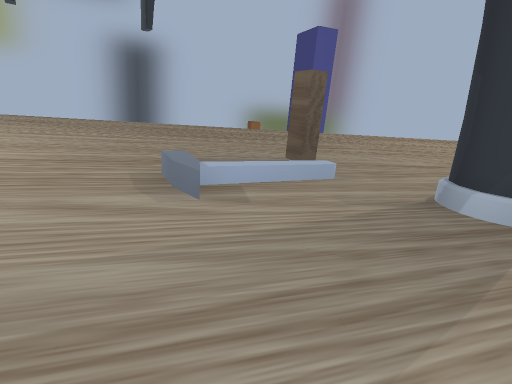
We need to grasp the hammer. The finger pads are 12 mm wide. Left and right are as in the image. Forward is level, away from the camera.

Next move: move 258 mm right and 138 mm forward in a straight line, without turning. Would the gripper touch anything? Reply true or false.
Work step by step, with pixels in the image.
Path of the gripper's tip: (86, 17) to (365, 69)
Height above the table: 122 mm to 122 mm
Nothing is in the way.
Answer: false
